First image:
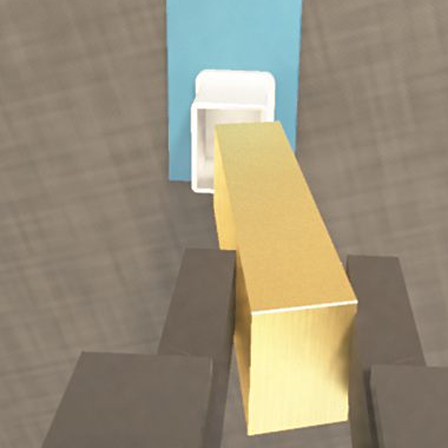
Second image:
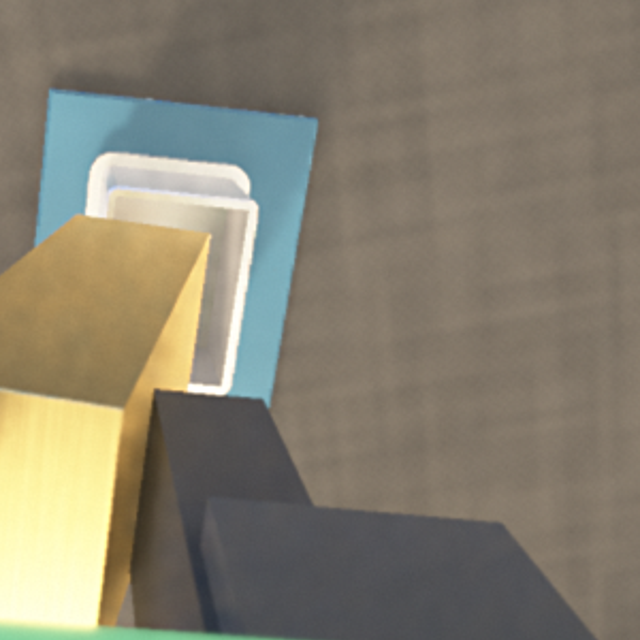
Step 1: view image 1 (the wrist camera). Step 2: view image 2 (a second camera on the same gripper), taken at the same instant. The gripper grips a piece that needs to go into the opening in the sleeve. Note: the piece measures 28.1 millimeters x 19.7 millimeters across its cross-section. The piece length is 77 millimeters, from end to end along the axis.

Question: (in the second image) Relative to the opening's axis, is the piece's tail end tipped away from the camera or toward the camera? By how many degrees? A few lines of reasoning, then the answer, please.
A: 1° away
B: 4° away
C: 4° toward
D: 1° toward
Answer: Tip at [131, 316]
50 mm back along its center line: [59, 433]
If it were straight, that would be at [156, 445]
The difference has a component of 32.8 px toward the camera
At about 8.72 px/mm, that's 32.8 / 8.72 = 3.8 mm
Its tail end leans asin(3.8 / 50) = 4° that way, so its tip points away from the camera
Answer: C

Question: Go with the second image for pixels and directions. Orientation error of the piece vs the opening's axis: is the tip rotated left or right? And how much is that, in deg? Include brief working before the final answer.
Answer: Tip at [131, 316]
50 mm back along its center line: [59, 433]
If it were straight, that would be at [156, 445]
The difference has a component of 91.0 px left
At about 9.37 px/mm, that's 91.0 / 9.37 = 9.7 mm
Its tail end leans asin(9.7 / 50) = 11° that way, so its tip points right
Answer: 11° right
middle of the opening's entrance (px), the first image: [228, 150]
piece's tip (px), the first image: [246, 164]
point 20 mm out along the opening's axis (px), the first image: [221, 183]
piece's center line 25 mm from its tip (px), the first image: [258, 210]
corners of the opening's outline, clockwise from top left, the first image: [196, 107], [261, 110], [259, 191], [196, 188]
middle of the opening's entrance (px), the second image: [170, 294]
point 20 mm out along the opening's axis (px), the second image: [183, 330]
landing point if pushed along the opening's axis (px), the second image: [128, 298]
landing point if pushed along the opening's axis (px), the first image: [248, 147]

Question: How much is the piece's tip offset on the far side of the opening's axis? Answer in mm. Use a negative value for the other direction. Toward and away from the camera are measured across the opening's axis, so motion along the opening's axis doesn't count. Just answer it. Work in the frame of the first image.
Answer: -2.2
